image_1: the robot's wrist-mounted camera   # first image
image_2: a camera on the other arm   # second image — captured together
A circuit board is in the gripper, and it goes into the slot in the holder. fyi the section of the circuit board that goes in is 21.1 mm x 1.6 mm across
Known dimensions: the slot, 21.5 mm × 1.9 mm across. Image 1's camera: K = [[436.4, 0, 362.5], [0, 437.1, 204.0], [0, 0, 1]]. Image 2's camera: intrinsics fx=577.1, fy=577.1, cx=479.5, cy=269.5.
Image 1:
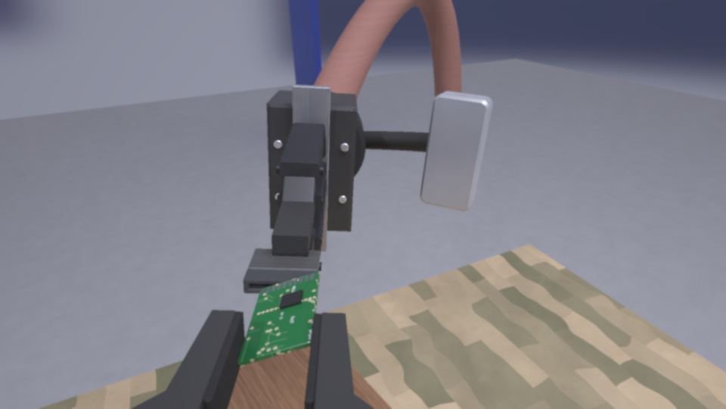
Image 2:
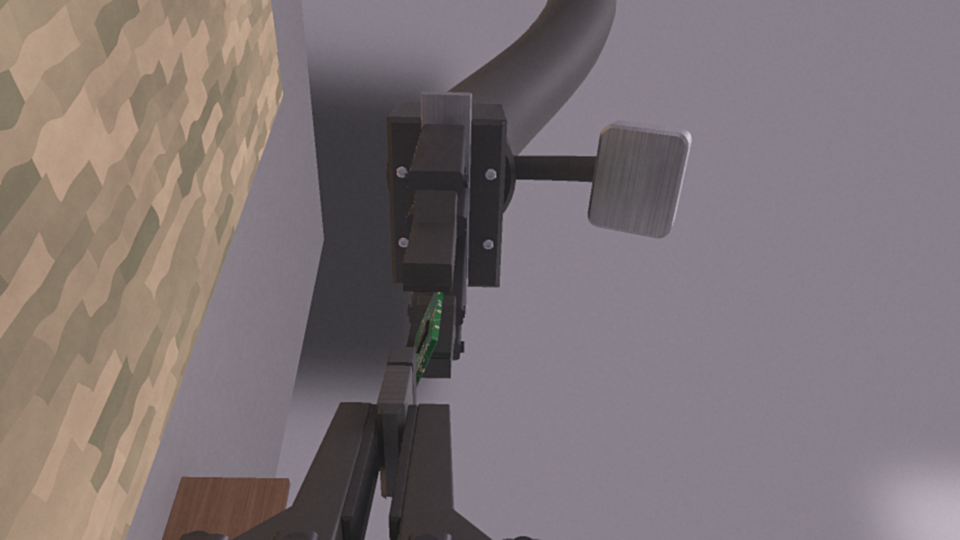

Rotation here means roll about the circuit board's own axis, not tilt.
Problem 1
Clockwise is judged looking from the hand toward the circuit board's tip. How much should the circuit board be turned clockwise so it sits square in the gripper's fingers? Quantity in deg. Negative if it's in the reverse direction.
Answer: +21
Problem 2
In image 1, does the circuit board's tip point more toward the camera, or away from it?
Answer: Away
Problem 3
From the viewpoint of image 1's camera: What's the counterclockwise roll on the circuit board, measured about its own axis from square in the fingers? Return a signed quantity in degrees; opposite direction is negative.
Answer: +21
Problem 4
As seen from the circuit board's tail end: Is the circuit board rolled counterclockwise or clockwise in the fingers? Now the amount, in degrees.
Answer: 21 degrees counterclockwise
